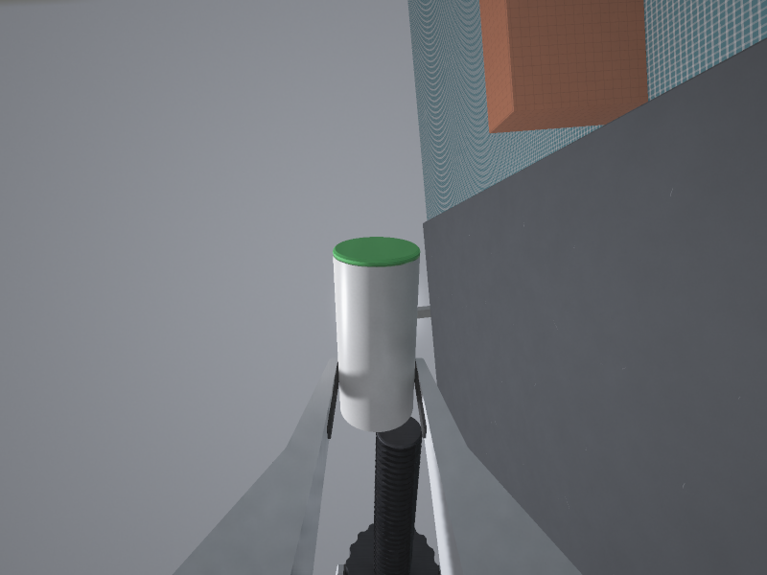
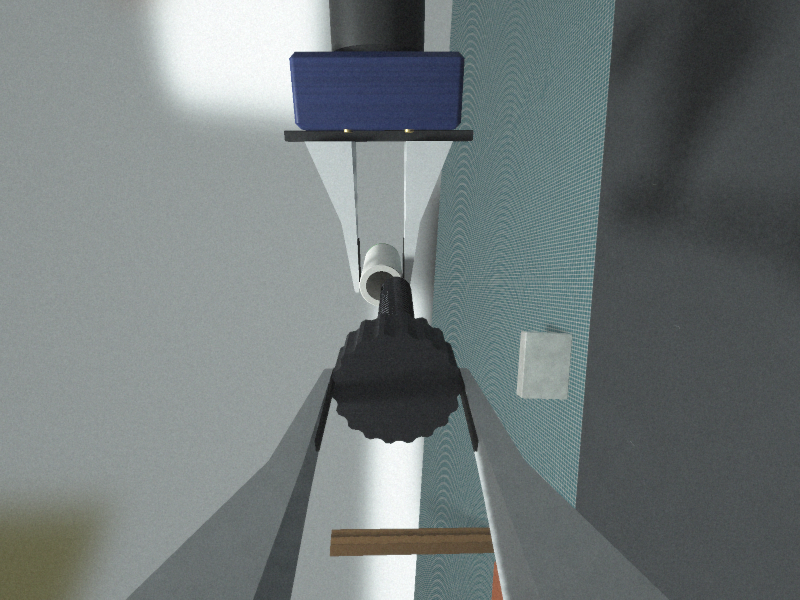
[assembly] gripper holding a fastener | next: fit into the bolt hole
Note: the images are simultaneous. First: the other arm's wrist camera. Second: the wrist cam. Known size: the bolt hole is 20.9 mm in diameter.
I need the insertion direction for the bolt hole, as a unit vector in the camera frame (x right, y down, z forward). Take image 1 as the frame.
[0.00, -0.93, -0.37]
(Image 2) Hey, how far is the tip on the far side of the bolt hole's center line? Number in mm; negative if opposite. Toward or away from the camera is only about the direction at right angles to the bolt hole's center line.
-0.8
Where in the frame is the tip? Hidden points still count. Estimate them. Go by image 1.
[399, 428]
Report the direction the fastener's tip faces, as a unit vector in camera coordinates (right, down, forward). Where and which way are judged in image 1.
[0.02, -0.93, -0.38]
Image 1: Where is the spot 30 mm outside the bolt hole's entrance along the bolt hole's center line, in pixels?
[376, 460]
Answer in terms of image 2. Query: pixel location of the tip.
[395, 290]
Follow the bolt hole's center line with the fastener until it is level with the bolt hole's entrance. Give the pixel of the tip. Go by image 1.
[399, 406]
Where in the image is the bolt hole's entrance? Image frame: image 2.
[381, 286]
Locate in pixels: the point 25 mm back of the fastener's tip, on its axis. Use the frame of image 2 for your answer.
[395, 305]
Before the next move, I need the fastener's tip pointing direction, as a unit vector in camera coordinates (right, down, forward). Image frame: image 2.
[0.00, -0.35, 0.94]
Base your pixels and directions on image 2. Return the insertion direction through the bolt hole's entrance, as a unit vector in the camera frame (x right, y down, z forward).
[-0.02, -0.34, 0.94]
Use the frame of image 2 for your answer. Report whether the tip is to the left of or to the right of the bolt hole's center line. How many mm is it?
9.4 mm right
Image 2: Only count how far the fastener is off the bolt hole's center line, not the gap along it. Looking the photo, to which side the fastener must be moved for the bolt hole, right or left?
Left
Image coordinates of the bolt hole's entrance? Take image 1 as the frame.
[376, 405]
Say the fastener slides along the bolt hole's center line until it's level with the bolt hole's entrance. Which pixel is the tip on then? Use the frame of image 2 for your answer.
[395, 284]
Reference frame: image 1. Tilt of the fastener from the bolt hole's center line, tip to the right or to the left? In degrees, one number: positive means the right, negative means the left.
1
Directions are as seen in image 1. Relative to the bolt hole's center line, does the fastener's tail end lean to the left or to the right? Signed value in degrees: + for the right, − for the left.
-1
